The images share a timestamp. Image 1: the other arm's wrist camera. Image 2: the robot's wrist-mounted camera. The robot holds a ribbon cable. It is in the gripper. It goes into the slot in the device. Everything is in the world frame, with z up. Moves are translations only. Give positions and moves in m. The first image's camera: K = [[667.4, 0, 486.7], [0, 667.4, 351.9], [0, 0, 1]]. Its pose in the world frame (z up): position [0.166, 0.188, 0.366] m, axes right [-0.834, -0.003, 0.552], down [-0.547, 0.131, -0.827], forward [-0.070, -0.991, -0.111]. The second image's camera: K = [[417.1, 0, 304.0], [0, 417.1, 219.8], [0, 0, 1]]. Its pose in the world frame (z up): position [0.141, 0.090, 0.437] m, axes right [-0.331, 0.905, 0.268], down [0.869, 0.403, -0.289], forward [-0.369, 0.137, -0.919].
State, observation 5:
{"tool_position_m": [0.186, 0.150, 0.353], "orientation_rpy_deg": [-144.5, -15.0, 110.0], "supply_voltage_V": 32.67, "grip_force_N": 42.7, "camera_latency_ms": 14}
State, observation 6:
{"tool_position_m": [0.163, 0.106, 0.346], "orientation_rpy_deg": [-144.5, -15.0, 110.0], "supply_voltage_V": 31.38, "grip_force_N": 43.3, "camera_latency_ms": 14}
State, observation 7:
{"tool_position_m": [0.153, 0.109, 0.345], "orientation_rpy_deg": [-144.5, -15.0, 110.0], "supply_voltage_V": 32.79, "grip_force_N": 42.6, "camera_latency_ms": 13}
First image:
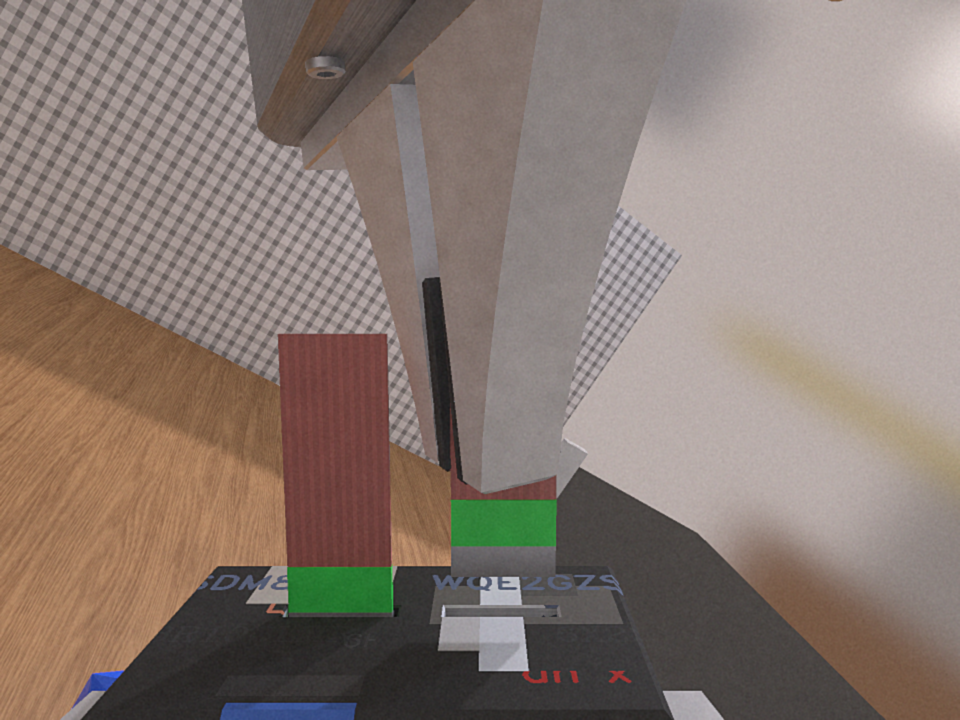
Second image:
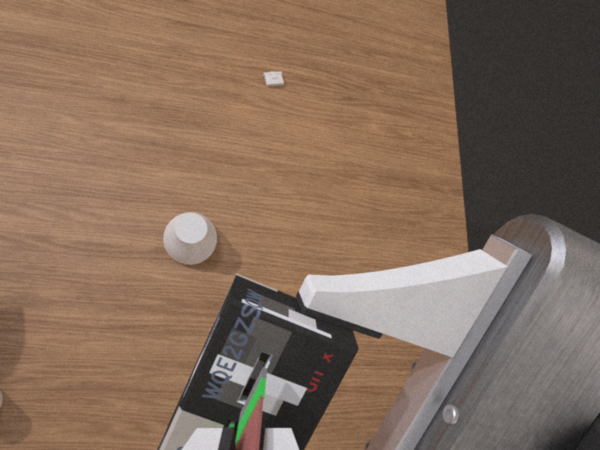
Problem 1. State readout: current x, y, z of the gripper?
[0.153, 0.109, 0.345]

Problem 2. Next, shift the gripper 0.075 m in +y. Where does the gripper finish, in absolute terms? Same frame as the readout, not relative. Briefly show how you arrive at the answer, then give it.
Now at [0.153, 0.109, 0.345]
Move by [0.000, 0.075, 0.000]
x: 0.153 + 0.000 = 0.153
y: 0.109 + 0.075 = 0.184
z: 0.345 + 0.000 = 0.345
So: [0.153, 0.184, 0.345]

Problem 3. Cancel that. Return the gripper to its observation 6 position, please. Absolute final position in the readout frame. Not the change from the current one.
[0.163, 0.106, 0.346]
